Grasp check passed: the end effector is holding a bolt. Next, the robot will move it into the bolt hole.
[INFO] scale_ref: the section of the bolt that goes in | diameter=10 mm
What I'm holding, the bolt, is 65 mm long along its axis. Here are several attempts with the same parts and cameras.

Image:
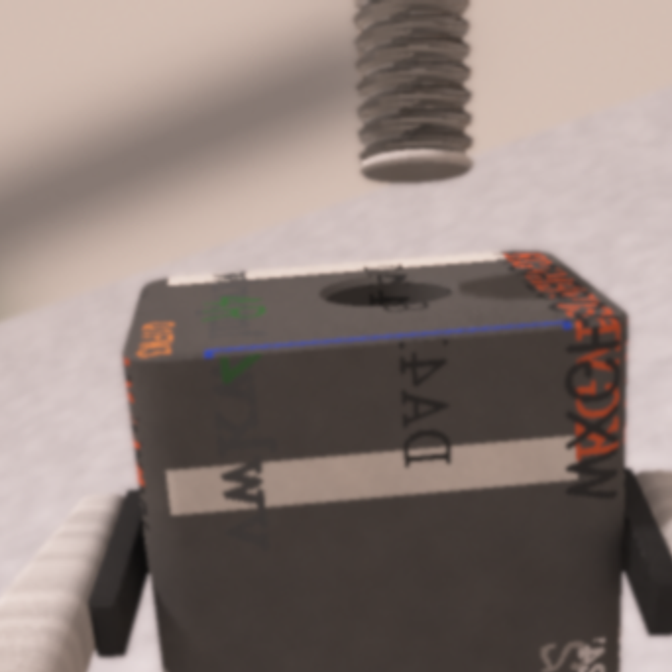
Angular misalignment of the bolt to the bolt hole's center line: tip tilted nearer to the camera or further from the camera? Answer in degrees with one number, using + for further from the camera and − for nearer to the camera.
-19.1
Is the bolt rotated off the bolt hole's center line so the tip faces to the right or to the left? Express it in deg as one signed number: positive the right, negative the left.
-0.5
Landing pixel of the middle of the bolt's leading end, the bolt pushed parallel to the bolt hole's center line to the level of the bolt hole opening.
(421, 295)
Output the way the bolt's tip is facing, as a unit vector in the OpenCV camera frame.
[0.04, 1.00, 0.03]

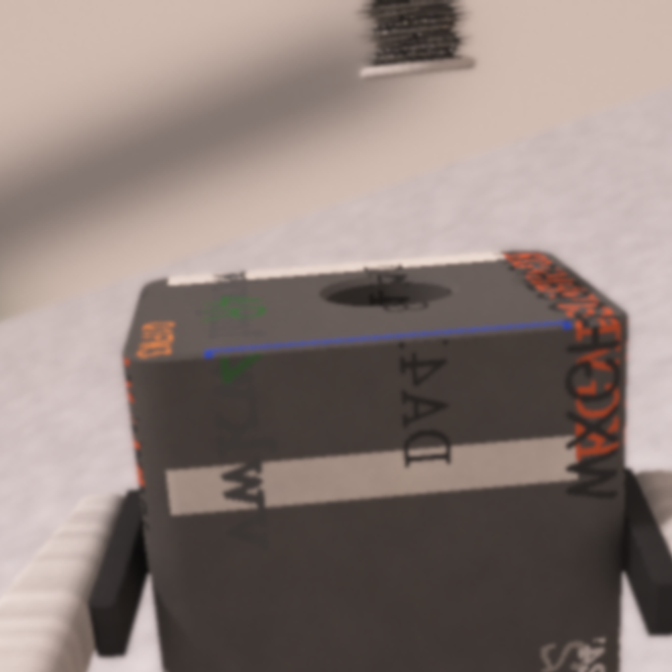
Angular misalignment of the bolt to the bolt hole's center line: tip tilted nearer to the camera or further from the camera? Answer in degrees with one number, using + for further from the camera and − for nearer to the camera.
-3.5
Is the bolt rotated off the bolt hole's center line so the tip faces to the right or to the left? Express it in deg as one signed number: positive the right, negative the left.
2.4
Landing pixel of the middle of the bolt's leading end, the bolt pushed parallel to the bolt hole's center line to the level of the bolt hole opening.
(426, 291)
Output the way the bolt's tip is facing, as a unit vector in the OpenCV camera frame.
[0.10, 0.95, 0.30]

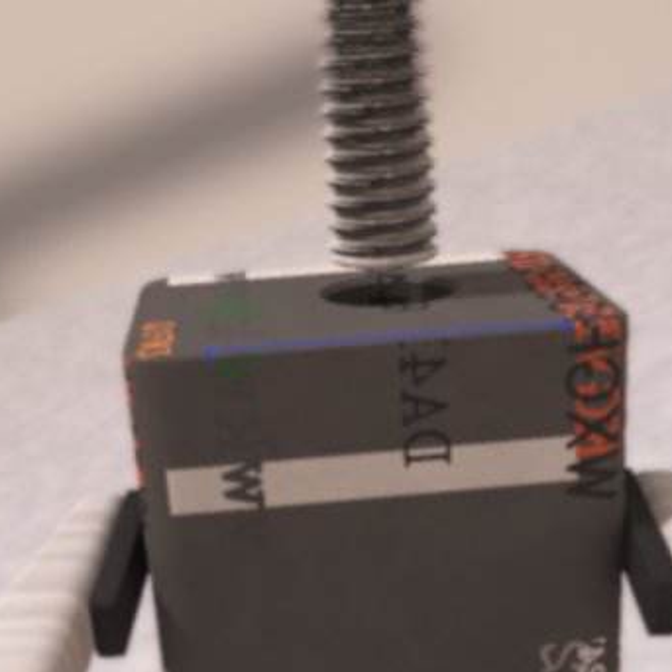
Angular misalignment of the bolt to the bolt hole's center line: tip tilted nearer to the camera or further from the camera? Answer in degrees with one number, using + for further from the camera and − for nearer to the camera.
0.0
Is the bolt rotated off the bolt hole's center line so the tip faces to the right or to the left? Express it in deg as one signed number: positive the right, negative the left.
0.3
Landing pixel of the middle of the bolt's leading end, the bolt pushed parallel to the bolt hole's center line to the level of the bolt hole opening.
(386, 291)
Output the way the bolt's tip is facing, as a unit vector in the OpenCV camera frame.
[0.06, 0.93, 0.36]
